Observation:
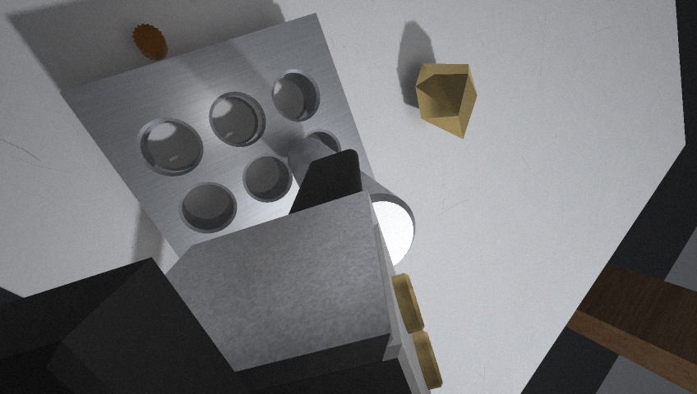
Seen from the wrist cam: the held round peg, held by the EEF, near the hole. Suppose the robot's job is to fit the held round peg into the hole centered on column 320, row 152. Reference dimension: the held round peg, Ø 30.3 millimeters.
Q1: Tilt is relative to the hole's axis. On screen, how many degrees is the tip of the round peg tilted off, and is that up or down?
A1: 8.8°, up
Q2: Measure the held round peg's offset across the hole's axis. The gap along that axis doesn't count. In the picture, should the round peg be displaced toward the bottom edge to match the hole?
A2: No
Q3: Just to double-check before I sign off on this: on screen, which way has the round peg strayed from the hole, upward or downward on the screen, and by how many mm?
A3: Downward, 6 mm
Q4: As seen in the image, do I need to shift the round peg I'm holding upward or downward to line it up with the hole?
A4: upward
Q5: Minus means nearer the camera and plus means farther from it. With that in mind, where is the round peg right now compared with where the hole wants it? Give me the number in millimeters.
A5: -15 mm
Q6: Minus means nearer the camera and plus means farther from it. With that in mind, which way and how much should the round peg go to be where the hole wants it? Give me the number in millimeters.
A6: +15 mm
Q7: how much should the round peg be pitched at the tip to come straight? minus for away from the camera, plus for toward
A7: +8.0°
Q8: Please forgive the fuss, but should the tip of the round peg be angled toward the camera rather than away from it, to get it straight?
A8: Yes
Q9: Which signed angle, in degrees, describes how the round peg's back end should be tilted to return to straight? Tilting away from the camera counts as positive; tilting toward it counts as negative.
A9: +8.0°
